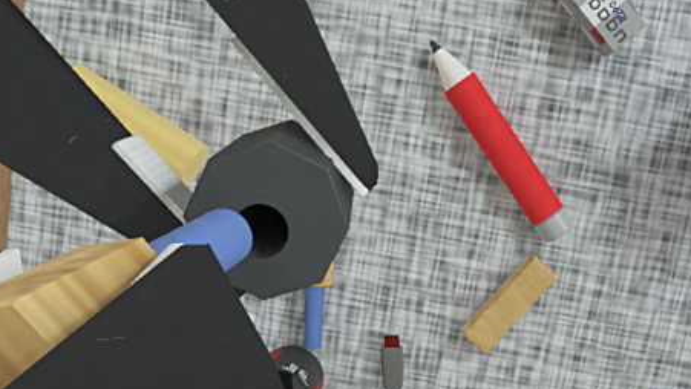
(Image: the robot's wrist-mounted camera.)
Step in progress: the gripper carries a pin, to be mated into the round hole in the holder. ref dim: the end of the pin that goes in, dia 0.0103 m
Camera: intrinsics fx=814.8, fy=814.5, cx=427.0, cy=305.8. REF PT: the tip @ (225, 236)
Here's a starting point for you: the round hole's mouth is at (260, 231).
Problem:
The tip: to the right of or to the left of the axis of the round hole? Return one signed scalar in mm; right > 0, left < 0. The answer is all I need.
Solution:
-5.7

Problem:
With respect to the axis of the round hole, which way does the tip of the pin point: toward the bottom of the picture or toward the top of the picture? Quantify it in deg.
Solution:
1° up

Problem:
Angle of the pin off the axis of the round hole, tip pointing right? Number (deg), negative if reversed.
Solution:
12

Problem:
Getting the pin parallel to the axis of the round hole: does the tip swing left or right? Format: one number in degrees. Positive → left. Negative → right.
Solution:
12

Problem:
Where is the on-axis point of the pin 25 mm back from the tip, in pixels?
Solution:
(161, 275)

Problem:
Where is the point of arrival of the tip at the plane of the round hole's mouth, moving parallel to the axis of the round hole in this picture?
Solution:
(229, 230)

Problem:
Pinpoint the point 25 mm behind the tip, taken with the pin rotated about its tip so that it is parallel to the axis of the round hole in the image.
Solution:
(196, 273)

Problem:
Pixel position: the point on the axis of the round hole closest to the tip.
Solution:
(256, 237)
